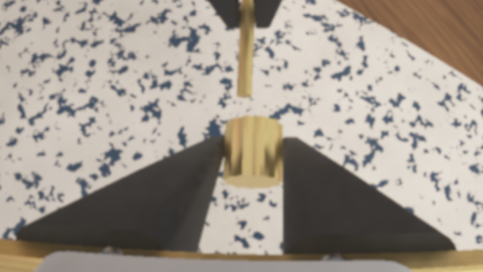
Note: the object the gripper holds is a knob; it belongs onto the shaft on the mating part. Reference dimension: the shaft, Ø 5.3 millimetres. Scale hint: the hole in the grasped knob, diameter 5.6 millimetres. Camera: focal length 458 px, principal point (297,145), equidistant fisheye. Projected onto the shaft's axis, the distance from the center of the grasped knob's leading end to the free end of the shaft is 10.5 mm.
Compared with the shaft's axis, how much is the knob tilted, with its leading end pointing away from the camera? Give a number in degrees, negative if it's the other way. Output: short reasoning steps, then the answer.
If it were straight, the knob would be seen about 76° from end-on
It's seen about 69° from end-on
Its tail end leans 76 - 69 = 7° towards the camera, so its leading end points away from the camera
So: +7

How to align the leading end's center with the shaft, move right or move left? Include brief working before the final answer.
Leading end at (254,125), shaft at (244,95)
Gap along the axis ≈ 10.5 mm
Pushed straight on, it lands at (255,96)
Its miss has a component of 11.1 px right
Scale that way ≈ 2.91 px/mm
Offset = 11.1 / 2.91 = 3.8 mm
So: Left
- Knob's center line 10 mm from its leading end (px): (253,154)
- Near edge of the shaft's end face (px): (244,93)
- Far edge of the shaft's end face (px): (244,98)
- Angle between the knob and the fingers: 54°
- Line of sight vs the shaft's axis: 73°
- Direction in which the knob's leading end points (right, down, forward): [0.00, -0.95, 0.32]
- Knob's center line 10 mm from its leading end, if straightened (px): (253,155)
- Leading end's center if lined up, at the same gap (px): (243,125)
